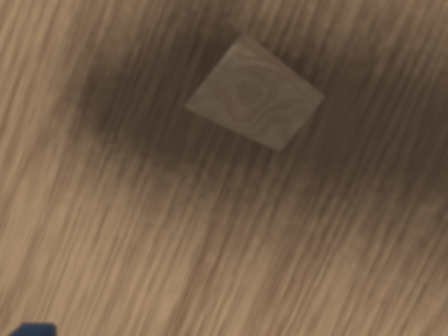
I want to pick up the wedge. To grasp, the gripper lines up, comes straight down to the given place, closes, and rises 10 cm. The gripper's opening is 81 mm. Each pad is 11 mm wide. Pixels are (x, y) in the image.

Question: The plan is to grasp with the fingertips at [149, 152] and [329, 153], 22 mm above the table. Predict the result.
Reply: The fingers miss it, and close on air.
